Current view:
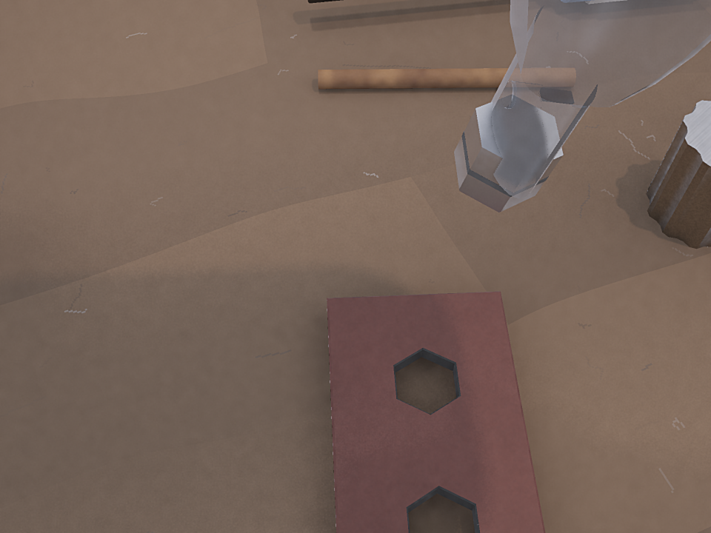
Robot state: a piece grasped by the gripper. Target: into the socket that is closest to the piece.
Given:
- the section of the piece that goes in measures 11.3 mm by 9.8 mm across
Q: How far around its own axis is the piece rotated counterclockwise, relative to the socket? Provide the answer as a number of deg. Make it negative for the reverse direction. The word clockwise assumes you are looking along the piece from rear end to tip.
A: 0

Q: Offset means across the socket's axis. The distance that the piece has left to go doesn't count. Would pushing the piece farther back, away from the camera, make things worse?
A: Yes

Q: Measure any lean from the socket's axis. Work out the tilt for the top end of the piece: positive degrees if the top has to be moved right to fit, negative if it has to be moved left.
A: -11°

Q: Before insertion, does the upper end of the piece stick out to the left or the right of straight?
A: right
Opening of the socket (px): (426, 380)
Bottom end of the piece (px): (492, 176)
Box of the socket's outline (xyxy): [395, 350, 458, 411]
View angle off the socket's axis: 26°
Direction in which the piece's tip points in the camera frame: [-0.20, 0.50, 0.84]
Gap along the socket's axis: 57.4 mm
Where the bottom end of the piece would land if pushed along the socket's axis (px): (442, 379)
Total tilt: 11°
